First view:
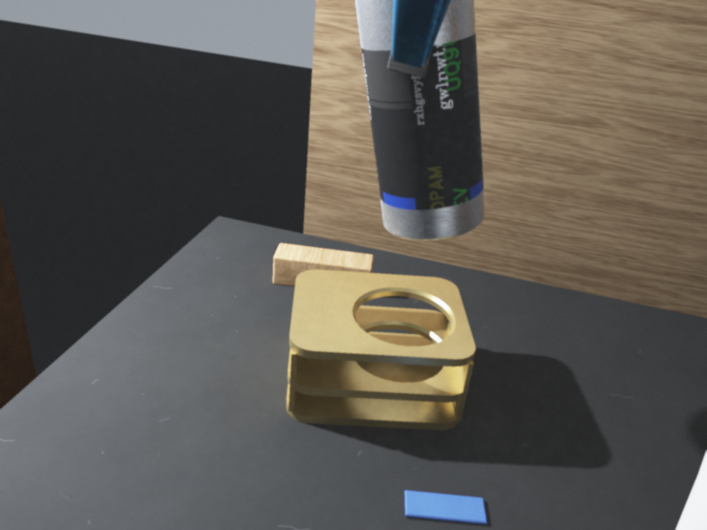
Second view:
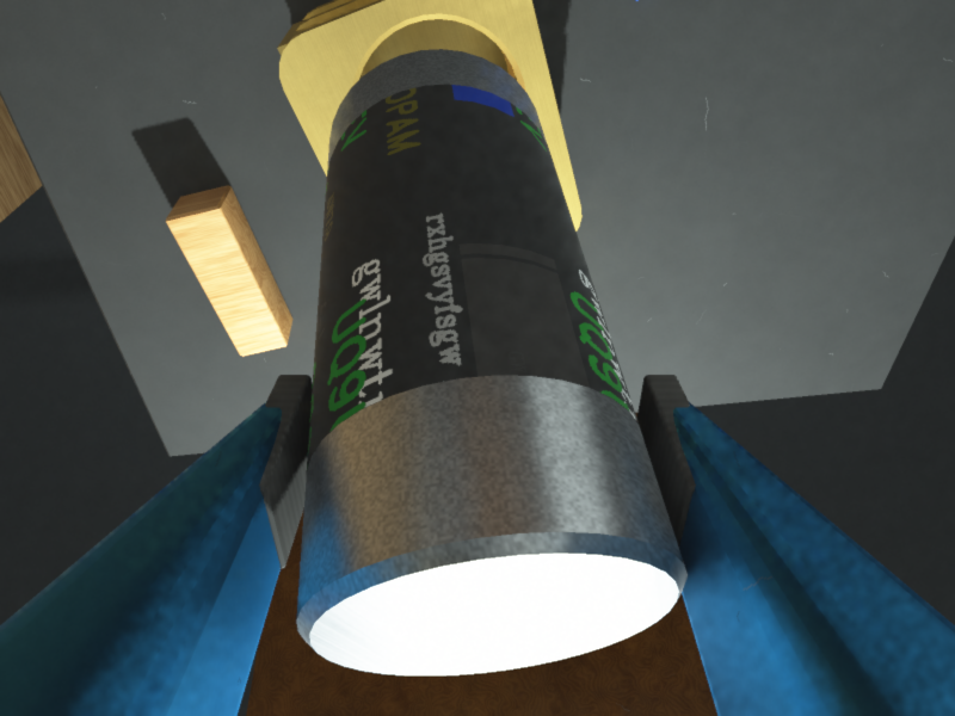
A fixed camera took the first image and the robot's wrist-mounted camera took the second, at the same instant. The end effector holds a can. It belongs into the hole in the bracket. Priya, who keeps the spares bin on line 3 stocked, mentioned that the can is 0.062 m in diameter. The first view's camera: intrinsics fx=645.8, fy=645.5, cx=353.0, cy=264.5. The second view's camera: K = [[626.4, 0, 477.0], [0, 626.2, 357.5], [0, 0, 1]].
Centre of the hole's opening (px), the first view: (404, 314)
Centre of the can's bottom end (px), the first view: (433, 220)
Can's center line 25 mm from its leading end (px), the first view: (430, 182)
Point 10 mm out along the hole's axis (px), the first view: (405, 302)
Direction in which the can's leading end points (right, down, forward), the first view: [0.14, 0.89, 0.44]
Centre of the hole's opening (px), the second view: (440, 113)
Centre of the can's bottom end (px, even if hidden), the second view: (437, 152)
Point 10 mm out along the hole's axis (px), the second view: (441, 121)
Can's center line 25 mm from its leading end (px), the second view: (444, 204)
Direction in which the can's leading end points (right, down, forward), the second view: [-0.11, -0.77, 0.63]
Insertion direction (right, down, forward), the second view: [-0.11, -0.60, 0.79]
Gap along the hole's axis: 70 mm
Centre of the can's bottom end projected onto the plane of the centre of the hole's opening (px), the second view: (426, 89)
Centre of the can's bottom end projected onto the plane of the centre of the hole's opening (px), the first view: (418, 314)

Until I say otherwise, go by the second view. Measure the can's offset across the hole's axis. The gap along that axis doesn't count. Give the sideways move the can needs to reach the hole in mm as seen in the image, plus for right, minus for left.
+3 mm

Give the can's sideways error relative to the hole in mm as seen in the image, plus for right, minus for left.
-3 mm

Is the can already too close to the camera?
Yes

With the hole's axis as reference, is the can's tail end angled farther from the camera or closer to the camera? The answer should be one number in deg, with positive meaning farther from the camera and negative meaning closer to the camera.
13

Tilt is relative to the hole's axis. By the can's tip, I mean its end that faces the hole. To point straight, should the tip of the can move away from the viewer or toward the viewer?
away

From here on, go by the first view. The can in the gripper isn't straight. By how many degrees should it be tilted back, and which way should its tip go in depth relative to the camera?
2°, tip away from the camera

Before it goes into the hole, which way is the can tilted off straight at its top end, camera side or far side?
Far side
